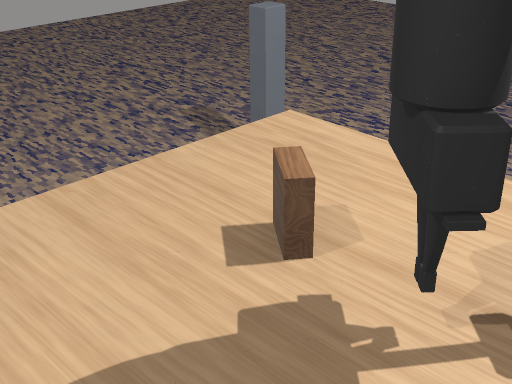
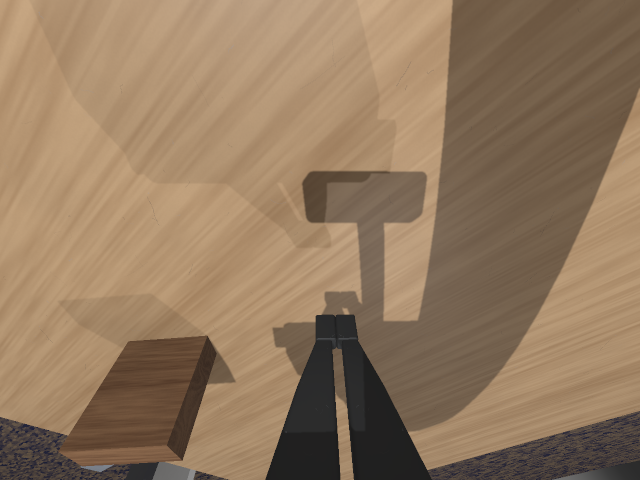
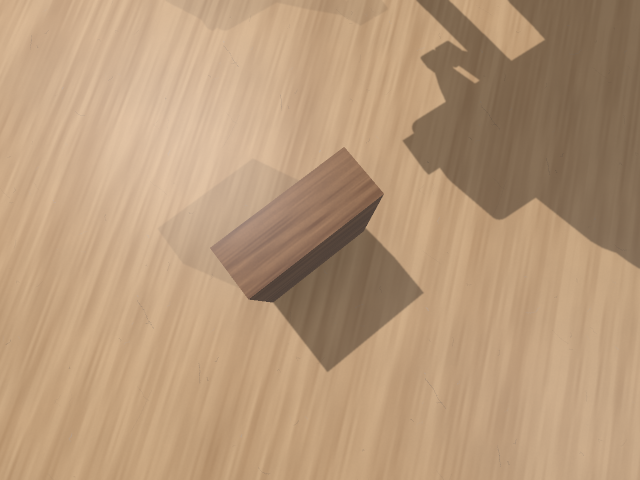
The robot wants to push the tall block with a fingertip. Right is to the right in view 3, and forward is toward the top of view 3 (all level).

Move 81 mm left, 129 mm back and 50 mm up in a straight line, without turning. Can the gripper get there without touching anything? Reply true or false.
true
